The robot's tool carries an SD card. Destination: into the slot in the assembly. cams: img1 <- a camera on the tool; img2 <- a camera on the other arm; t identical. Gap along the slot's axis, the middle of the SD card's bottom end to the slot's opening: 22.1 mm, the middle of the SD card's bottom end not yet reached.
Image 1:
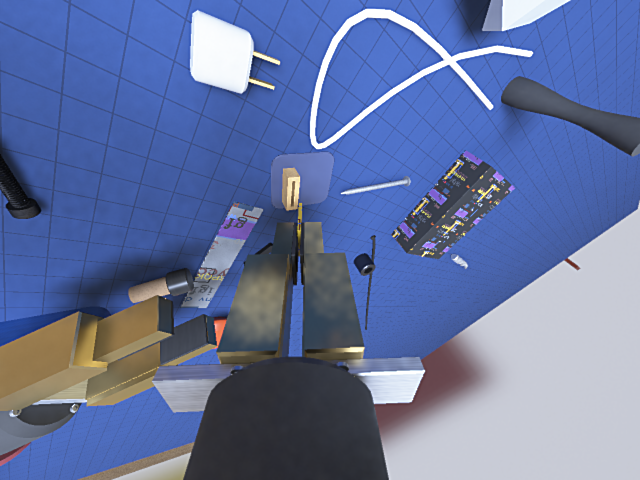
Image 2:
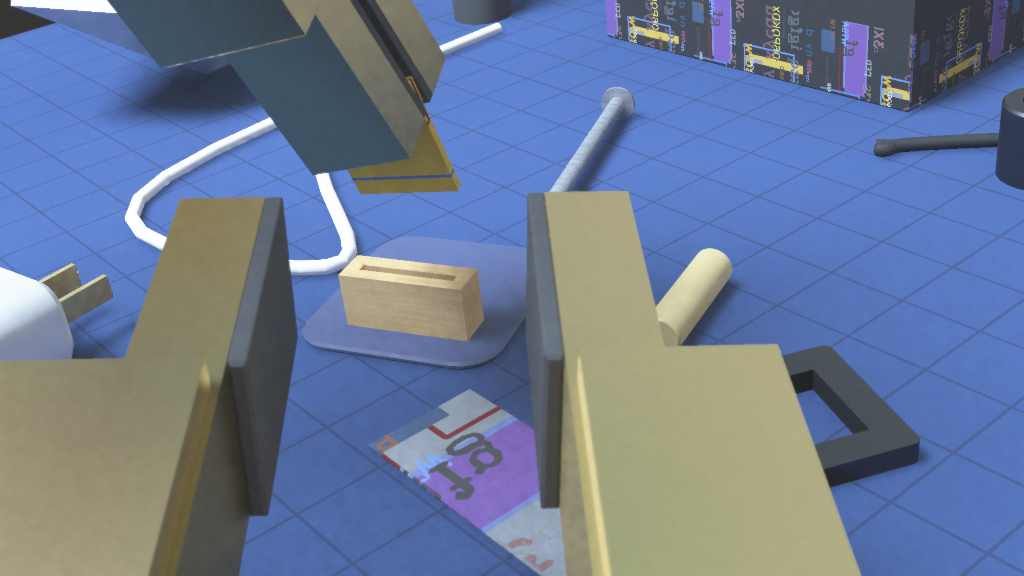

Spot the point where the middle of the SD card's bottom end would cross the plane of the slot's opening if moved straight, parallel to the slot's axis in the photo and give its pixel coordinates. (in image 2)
(423, 276)

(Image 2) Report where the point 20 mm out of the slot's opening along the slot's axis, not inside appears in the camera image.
(394, 195)

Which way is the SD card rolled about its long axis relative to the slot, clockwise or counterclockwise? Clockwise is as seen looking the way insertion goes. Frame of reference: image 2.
Counterclockwise

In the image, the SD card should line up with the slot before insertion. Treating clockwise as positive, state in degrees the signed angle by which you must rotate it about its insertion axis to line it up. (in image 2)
+5°

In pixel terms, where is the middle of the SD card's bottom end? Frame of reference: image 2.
(410, 189)

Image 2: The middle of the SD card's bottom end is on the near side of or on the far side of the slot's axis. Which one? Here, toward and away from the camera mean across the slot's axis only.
Near side

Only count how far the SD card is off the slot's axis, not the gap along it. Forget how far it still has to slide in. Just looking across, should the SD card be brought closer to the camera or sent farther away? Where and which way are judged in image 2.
farther away

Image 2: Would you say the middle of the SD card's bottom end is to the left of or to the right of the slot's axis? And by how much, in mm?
Right, 3.6 mm

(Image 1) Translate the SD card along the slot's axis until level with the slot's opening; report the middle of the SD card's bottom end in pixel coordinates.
(291, 199)

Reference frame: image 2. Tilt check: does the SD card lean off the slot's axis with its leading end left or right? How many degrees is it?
Right, 13°

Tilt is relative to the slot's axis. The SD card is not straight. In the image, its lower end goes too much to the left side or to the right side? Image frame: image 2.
right

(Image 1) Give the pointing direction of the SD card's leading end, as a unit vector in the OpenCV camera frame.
[-0.03, -0.66, 0.75]

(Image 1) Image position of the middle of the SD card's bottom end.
(300, 216)

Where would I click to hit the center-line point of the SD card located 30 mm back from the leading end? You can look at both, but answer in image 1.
(299, 242)

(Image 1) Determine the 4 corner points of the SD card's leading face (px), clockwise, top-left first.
(298, 202), (301, 202), (302, 228), (299, 228)

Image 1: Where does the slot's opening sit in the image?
(293, 194)

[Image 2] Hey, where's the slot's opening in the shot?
(407, 272)

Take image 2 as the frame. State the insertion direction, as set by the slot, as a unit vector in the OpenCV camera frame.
[0.10, 0.86, 0.50]

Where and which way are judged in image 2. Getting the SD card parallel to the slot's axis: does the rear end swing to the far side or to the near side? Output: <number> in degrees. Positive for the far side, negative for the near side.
17

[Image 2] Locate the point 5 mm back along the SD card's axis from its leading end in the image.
(402, 174)
